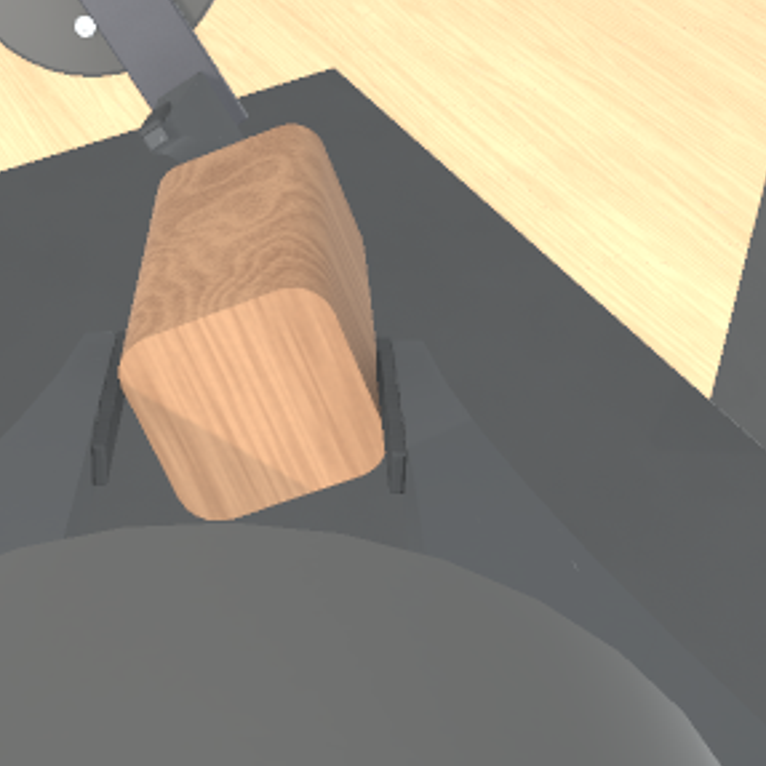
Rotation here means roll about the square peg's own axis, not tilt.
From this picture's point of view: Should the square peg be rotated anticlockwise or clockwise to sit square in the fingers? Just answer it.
Clockwise
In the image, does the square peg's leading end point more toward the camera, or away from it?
Away
